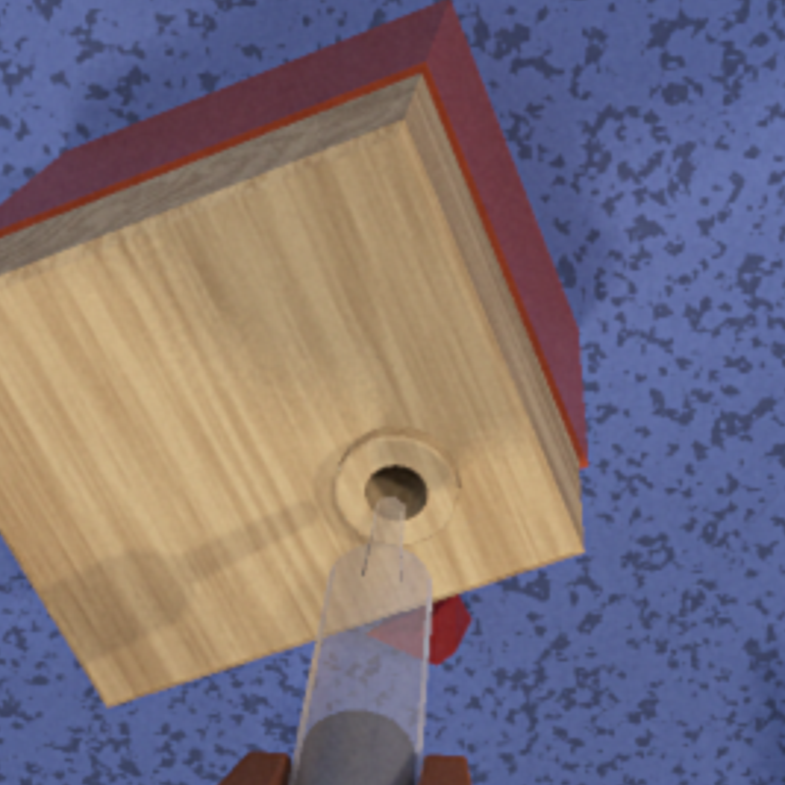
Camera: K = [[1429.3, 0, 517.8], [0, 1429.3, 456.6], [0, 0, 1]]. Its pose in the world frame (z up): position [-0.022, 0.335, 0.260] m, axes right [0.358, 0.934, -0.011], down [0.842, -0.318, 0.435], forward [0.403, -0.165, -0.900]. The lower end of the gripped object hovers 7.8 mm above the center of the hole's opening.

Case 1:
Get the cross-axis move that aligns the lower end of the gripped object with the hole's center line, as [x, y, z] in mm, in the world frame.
[1.6, -0.6, 0.0]
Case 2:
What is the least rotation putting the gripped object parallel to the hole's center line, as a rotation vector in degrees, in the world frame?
[2, -1, 0]
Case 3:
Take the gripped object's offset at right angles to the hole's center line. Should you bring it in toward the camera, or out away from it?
Out away from it
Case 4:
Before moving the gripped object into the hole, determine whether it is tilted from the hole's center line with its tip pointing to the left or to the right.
left
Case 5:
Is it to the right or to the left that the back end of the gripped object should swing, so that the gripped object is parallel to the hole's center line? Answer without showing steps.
left
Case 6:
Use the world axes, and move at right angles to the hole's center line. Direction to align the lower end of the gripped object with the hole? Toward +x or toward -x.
+x
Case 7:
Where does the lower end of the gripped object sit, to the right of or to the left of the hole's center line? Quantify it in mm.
0.4 mm left
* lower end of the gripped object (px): (390, 509)
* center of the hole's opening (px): (396, 493)
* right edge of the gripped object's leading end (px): (404, 512)
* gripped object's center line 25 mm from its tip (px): (376, 616)
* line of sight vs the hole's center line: 28°
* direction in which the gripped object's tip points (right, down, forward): [-0.02, -0.44, 0.90]
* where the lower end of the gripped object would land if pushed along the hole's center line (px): (395, 481)
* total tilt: 2°
